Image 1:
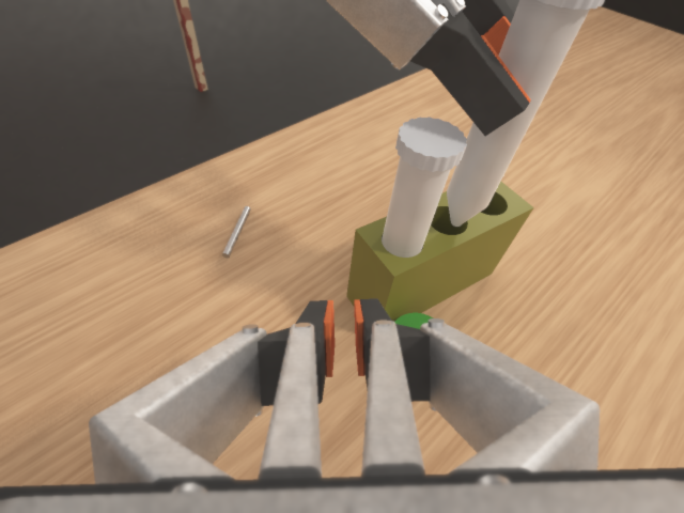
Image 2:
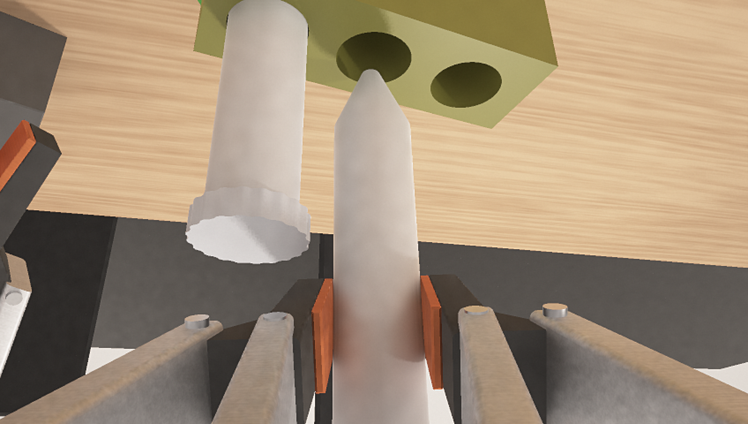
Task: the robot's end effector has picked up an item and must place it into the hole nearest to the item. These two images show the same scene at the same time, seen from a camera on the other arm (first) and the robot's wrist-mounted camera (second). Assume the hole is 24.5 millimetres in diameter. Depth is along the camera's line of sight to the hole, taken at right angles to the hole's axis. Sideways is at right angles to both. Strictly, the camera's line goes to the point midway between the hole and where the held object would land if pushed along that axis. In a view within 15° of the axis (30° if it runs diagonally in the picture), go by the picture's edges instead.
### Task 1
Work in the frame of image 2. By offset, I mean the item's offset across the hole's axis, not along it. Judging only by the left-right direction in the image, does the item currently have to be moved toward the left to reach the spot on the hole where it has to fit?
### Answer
No

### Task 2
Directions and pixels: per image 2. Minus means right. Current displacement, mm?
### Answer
1.1 mm

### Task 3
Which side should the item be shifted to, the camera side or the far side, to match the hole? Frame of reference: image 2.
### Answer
The camera side, 5.2 mm.

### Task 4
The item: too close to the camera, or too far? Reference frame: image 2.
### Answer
Too far
